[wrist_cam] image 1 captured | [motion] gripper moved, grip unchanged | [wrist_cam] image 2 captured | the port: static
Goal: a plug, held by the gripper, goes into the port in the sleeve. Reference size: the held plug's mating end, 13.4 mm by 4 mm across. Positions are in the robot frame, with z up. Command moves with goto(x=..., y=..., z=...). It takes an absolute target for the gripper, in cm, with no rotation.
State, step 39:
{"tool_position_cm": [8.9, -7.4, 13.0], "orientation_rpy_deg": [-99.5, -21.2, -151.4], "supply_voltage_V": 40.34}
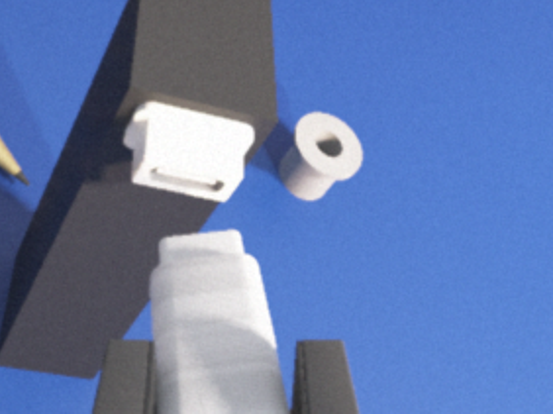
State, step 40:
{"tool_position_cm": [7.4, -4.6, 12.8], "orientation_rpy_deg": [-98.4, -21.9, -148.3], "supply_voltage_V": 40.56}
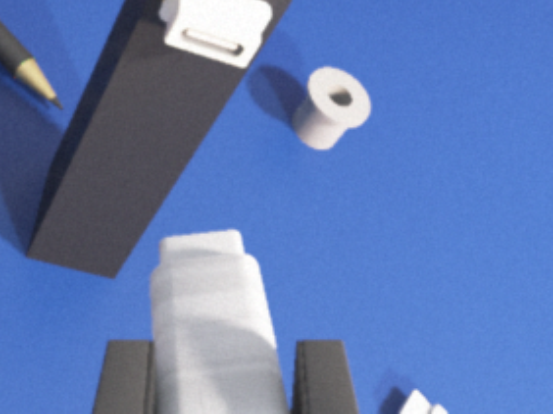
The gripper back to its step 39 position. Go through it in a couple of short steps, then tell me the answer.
Now at [7.4, -4.6, 12.8]
Move by [1.5, -2.8, 0.2]
x: 7.4 + 1.5 = 8.9
y: -4.6 - 2.8 = -7.4
z: 12.8 + 0.2 = 13.0
=> goto(x=8.9, y=-7.4, z=13.0)
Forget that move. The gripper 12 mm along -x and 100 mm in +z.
goto(x=6.2, y=-4.6, z=22.8)
